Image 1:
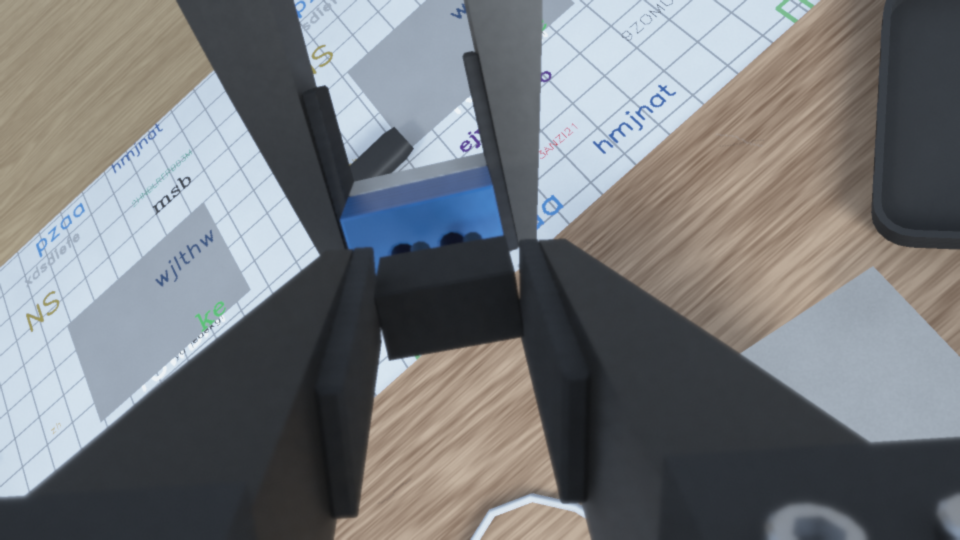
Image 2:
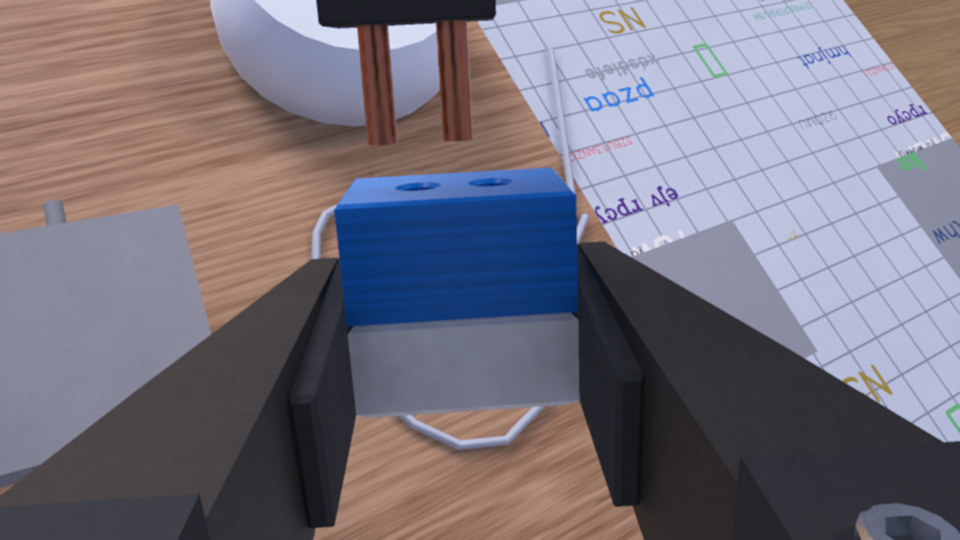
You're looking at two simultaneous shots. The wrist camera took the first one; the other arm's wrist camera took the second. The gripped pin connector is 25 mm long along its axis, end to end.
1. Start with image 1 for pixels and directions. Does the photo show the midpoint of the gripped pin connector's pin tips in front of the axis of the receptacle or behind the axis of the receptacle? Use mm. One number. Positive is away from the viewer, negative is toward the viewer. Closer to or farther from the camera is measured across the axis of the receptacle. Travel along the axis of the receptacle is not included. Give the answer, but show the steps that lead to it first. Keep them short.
Image 1: tip at (446, 246), receptacle at (428, 251)
Image 2: tip at (420, 141), receptacle at (454, 184)
Let g be the gap along the axis, d the offset away from image 1's camera, and s the offset to the right in image 1
s ≈ 2.8 mm
In image 1 it looks -0.8 mm out along the axis: 0.35 g + 0.94 d - 0.03 s = -0.8
In image 2 it looks 4.7 mm out along the axis: 0.98 g + 0.17 d + 0.04 s = 4.7
Solving: g = 5.1 mm, d = -2.7 mm
Answer: -2.7

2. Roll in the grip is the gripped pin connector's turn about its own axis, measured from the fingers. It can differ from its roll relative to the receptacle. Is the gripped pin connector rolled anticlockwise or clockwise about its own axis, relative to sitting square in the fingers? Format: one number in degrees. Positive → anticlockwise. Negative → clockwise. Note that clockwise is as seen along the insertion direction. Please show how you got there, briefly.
Across its tip, its midline runs from (411, 252) to (482, 239)
Square in the fingers, that would run from (410, 248) to (483, 244)
So it's rolled about 8° anticlockwise
Answer: 8

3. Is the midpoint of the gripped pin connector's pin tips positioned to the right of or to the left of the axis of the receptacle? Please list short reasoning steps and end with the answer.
Tip at (446, 246), receptacle at (428, 251)
Gap along the axis ≈ 5.1 mm
Pushed straight in, it lands at (446, 235)
Its miss has a component of 18.0 px to the right
Scale that way ≈ 6.34 px/mm
Offset = 18.0 / 6.34 = 2.8 mm
Answer: right

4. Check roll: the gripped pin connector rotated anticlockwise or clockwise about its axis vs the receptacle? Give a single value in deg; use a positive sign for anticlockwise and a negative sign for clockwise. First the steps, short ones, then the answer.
Across its tip, its midline runs from (411, 252) to (482, 239)
Matched to the receptacle, that would run from (411, 254) to (482, 238)
So it's rolled about 3° clockwise
Answer: -3

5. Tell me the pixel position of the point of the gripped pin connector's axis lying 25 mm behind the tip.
(450, 317)

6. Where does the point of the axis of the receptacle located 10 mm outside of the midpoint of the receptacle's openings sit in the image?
(428, 274)

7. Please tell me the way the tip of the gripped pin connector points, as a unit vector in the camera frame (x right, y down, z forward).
[-0.06, -0.37, 0.93]

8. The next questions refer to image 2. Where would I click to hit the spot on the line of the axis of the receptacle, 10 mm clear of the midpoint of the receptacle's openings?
(448, 91)

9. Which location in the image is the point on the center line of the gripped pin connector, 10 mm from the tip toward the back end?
(413, 42)

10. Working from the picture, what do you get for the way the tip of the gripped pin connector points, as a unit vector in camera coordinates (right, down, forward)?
[0.05, 0.96, 0.29]

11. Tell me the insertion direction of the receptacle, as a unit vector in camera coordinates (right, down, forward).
[0.05, 0.96, 0.29]

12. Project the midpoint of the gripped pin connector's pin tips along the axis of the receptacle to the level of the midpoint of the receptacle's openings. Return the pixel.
(423, 189)
